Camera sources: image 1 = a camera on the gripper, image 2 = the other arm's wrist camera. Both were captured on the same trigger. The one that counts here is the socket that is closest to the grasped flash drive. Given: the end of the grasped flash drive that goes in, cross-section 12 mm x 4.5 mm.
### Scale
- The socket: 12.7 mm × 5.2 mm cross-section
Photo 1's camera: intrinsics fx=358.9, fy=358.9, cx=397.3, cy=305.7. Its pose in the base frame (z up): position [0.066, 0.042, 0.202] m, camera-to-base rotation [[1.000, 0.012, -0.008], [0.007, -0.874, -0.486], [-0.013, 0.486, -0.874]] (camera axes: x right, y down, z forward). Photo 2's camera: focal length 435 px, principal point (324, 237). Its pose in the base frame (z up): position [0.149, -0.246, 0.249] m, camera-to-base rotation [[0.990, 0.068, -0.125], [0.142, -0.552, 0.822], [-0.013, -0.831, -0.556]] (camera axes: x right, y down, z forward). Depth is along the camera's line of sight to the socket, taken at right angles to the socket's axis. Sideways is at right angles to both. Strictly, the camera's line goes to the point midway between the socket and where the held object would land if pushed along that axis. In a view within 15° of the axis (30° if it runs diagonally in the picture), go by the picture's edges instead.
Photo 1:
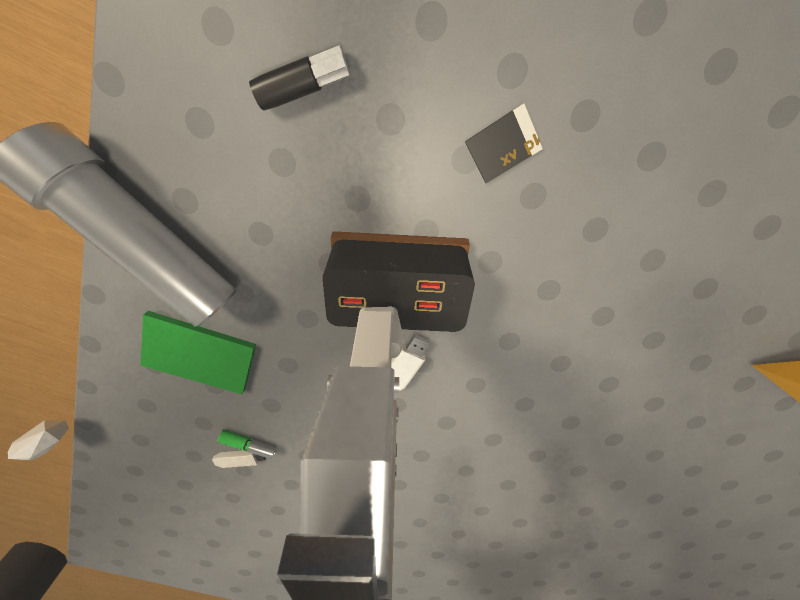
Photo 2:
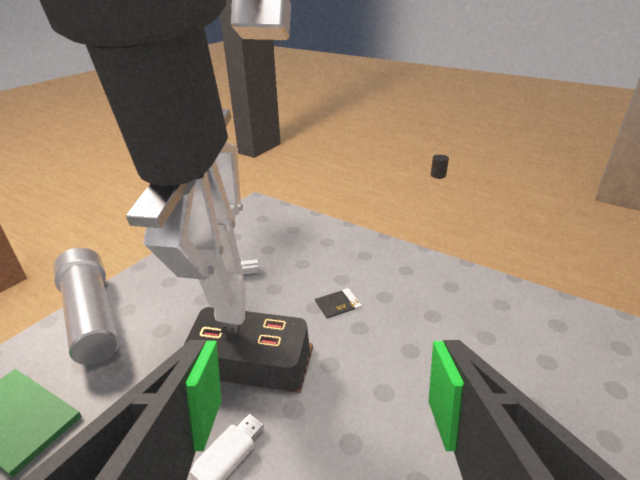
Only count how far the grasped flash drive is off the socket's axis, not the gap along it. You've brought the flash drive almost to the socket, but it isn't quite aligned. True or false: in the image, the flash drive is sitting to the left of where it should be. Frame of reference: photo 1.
False
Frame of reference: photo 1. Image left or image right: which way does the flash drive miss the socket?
Image right
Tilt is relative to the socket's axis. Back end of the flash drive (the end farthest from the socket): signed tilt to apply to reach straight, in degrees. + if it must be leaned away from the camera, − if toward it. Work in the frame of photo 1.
15°
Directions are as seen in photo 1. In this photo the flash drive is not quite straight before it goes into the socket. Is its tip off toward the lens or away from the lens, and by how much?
Away from the lens, 15°
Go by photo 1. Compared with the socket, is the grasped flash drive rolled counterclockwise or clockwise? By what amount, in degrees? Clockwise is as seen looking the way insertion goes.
2 degrees counterclockwise
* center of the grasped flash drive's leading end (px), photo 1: (377, 305)
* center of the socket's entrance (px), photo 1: (352, 302)
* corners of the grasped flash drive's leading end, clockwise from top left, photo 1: (365, 301), (388, 301), (388, 308), (366, 309)
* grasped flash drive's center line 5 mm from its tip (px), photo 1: (377, 309)
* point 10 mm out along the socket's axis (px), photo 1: (349, 314)
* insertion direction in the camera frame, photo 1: [0.02, -0.62, 0.78]
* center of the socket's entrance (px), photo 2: (211, 332)
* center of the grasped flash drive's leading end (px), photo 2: (230, 332)
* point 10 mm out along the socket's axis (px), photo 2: (207, 323)
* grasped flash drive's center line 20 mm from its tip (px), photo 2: (229, 309)
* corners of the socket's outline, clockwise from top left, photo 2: (203, 328), (221, 330), (218, 336), (201, 334)
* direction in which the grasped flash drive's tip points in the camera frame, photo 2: [-0.11, 0.86, 0.50]
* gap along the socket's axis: 2 mm
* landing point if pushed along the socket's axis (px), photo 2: (230, 334)
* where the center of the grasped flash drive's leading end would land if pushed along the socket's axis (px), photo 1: (377, 302)
